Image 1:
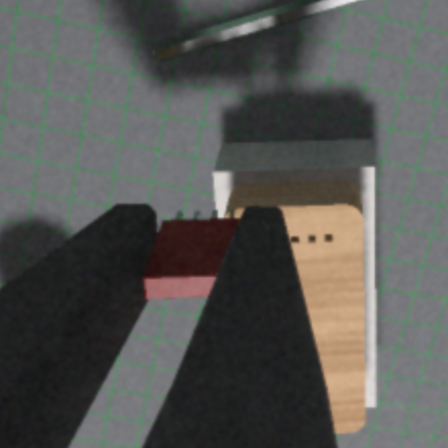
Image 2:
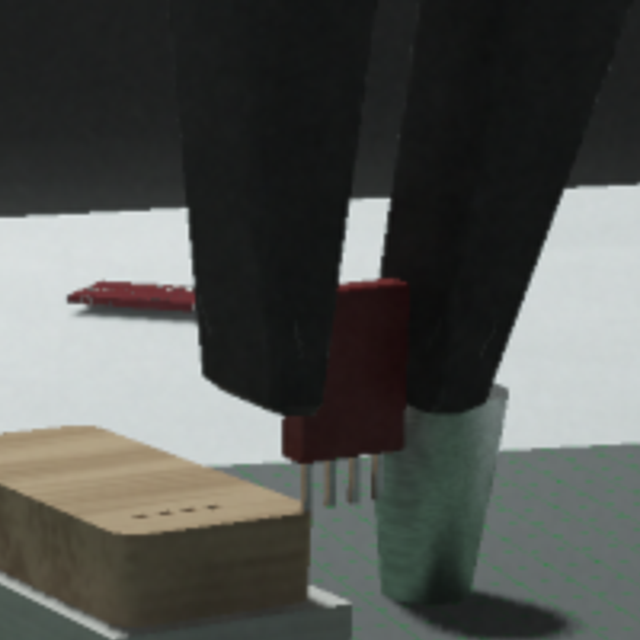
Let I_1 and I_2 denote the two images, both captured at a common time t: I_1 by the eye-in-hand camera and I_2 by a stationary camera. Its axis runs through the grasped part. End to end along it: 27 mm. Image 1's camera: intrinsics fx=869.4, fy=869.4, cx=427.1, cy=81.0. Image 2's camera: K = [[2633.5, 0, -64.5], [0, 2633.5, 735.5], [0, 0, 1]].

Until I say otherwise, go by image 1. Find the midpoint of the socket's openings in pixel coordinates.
(303, 239)
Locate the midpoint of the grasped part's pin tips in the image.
(206, 212)
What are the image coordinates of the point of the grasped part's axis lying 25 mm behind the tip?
(190, 279)
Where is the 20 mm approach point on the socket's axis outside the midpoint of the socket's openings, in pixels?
(300, 293)
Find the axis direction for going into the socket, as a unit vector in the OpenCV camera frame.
[-0.10, -0.34, 0.94]
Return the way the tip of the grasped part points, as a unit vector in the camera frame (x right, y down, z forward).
[-0.12, -0.34, 0.93]
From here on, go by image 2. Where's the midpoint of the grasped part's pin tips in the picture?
(341, 504)
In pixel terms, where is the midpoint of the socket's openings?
(178, 511)
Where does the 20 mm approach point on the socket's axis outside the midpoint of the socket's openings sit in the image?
(182, 351)
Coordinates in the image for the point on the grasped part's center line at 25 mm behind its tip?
(347, 304)
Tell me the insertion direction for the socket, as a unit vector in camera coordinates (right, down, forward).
[0.01, 0.95, 0.32]
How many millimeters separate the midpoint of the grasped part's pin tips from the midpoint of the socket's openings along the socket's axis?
0.3 mm
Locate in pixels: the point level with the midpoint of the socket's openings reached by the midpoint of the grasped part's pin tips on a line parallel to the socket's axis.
(341, 506)
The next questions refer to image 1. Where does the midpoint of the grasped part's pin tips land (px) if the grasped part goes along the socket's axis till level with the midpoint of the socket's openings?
(206, 212)
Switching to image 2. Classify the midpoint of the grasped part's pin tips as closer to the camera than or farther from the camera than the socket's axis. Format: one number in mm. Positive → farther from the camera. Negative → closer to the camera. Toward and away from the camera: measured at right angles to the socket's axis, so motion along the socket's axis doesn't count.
+4.7
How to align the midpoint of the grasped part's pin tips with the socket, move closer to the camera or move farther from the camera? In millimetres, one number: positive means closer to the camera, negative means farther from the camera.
+4.7
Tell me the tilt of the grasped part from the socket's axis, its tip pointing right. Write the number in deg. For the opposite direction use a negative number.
+1
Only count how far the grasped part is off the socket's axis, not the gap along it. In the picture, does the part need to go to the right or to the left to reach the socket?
It needs to go to the left.
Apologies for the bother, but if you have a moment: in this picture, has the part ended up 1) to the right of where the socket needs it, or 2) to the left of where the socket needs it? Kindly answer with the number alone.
1
